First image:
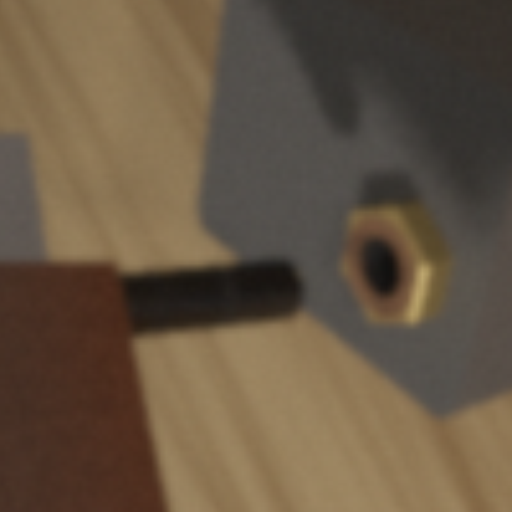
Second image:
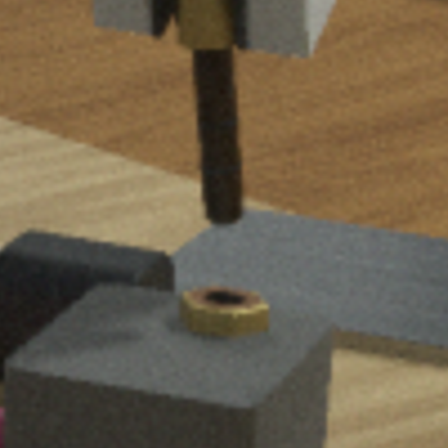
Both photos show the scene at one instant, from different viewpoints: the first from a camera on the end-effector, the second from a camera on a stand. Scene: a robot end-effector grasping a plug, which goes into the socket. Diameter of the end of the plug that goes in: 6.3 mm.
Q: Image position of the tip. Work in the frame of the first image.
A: (292, 288)
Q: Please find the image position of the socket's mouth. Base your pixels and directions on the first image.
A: (380, 266)
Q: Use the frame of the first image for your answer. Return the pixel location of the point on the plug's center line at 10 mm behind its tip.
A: (209, 296)
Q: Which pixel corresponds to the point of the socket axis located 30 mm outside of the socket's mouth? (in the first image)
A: (150, 337)
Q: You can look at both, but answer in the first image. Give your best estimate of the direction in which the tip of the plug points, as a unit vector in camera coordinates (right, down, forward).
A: [0.94, -0.05, 0.33]
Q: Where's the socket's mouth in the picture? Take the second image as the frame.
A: (224, 298)
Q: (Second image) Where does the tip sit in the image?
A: (224, 220)
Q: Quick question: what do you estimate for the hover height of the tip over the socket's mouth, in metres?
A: 0.0125
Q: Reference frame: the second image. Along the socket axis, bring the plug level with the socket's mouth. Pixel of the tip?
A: (219, 297)
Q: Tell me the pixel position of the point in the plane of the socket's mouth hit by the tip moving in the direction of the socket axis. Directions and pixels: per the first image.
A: (383, 260)
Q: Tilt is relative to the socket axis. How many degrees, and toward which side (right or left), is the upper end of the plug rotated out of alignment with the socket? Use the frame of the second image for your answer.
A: 7° to the left
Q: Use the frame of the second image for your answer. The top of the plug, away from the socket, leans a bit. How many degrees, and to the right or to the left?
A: 7° to the left
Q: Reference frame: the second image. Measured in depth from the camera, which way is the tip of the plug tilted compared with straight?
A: Away from the camera
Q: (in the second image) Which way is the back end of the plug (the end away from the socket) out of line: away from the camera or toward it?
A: Toward it
